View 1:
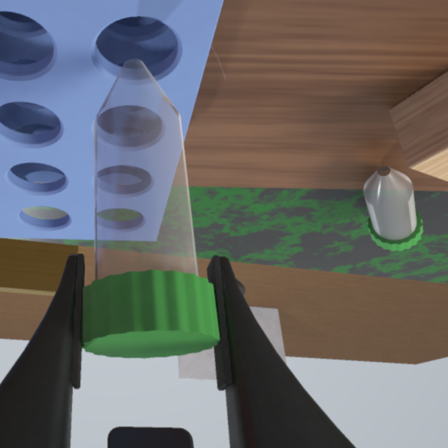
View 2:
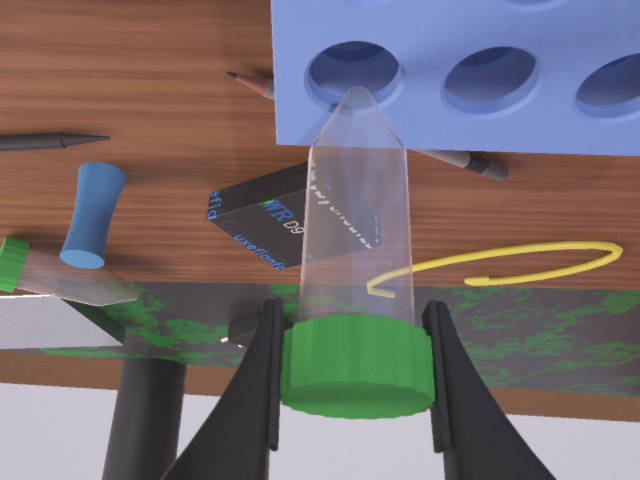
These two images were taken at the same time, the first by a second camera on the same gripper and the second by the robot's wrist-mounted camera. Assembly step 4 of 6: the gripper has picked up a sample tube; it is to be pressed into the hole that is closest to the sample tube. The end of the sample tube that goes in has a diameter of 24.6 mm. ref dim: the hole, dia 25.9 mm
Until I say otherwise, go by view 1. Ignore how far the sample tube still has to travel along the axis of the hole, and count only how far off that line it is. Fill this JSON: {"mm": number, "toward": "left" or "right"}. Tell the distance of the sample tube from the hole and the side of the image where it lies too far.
{"mm": 0.9, "toward": "left"}
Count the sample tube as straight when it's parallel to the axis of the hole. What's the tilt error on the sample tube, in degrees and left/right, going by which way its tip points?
2° left
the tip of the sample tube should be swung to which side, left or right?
right
